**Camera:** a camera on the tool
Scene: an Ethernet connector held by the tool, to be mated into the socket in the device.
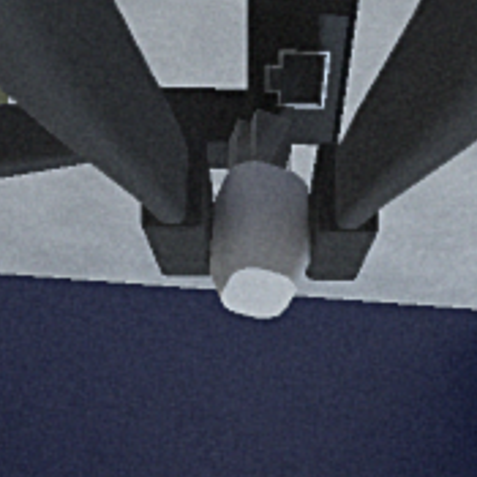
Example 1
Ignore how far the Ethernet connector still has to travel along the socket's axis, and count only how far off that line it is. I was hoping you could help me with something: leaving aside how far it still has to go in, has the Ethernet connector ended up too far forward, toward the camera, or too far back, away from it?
back
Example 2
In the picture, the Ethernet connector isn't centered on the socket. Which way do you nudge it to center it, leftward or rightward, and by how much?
Rightward, 6.9 mm
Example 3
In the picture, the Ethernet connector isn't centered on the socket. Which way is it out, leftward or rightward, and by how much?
Leftward, 6.9 mm
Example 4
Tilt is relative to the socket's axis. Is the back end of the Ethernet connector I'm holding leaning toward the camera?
Yes.
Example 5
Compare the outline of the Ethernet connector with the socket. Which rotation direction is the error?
Clockwise
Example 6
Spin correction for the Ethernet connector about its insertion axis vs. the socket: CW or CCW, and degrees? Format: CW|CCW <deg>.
CCW 19.9
